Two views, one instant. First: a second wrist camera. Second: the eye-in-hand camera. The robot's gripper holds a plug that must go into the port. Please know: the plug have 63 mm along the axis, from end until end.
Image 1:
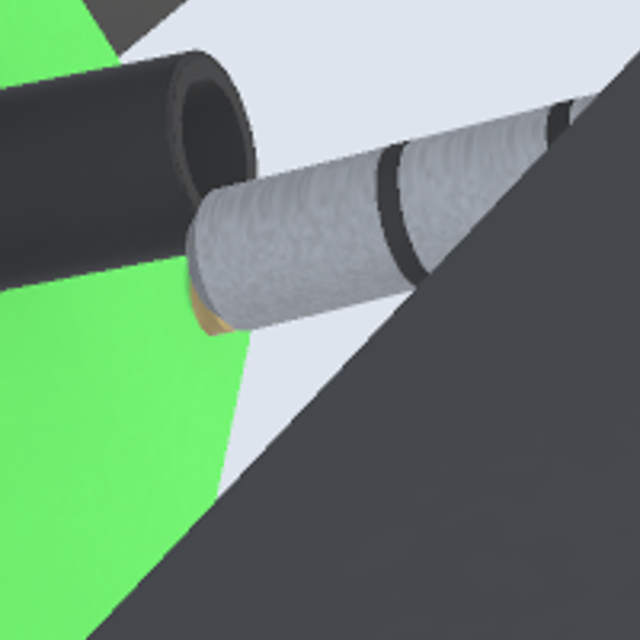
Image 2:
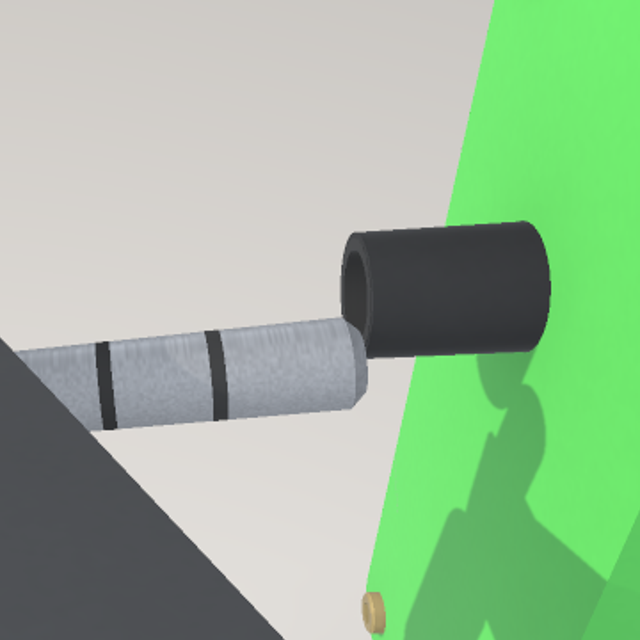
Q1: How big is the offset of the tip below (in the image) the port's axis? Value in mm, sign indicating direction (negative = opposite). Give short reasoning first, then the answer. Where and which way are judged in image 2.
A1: Tip at x=360, y=361, port at x=355, y=295
Gap along the axis ≈ 1.3 mm
Pushed straight in, it lands at x=380, y=361
Its miss has a component of 66.1 px down in the image
Scale that way ≈ 14.16 px/mm
Offset = 66.1 / 14.16 = 4.7 mm
Answer: 4.7
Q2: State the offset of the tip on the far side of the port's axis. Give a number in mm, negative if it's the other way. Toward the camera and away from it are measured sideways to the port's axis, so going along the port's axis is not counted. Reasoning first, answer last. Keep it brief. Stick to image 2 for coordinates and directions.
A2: Image 2: tip at x=360, y=361, port at x=355, y=295
Image 1: tip at x=213, y=265, port at x=214, y=148
Let g be the gap along the axis, d the offset away from image 2's camera, and s the offset downward in image 2
s ≈ 4.7 mm
In image 2 it looks -0.2 mm out along the axis: 0.97 g + 0.23 d - 0.01 s = -0.2
In image 1 it looks 5.0 mm across the axis (down is positive): -0.99 d - 0.16 s = 5.0
Solving: g = 1.2 mm, d = -5.8 mm
Answer: -5.8
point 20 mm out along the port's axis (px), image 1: x=635, y=65
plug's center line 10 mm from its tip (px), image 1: x=430, y=210
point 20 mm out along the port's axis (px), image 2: x=78, y=311
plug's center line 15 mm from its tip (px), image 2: x=135, y=383
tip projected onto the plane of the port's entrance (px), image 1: x=184, y=270
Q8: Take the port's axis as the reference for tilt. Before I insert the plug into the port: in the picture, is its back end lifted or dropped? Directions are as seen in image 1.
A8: Lifted
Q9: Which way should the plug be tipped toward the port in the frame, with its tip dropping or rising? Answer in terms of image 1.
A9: rising
